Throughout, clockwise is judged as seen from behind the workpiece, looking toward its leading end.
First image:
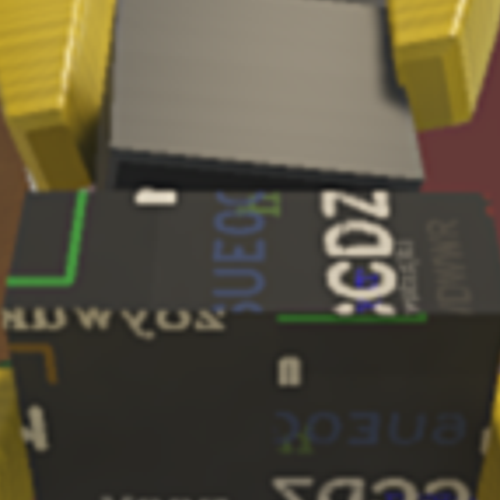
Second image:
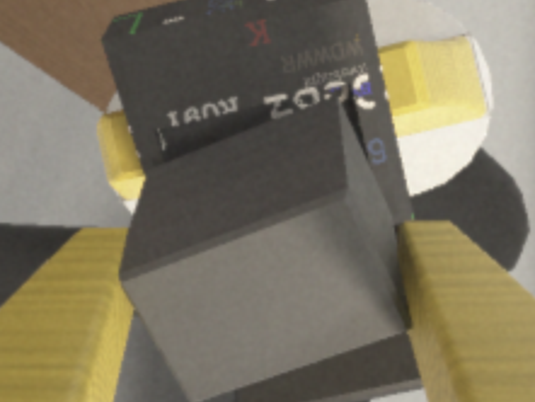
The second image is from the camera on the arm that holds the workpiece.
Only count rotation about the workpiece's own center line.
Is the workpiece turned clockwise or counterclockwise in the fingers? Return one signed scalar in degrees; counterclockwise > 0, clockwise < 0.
23
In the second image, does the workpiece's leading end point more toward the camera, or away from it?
away
